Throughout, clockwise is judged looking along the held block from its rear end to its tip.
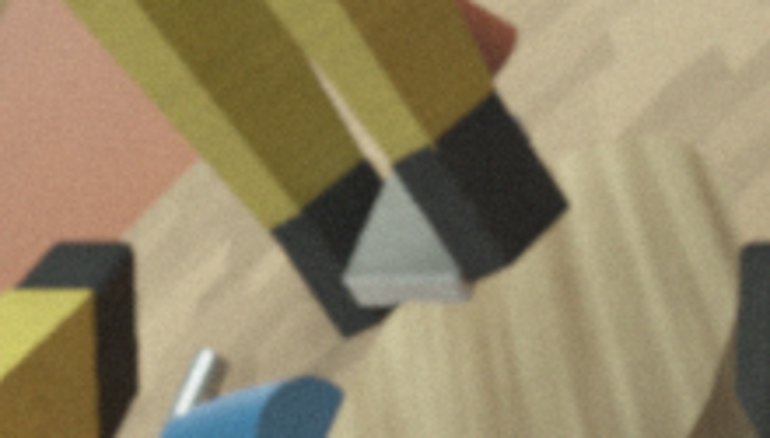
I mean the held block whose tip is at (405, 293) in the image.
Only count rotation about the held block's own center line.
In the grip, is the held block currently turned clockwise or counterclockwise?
counterclockwise

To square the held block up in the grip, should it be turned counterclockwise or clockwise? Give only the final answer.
clockwise
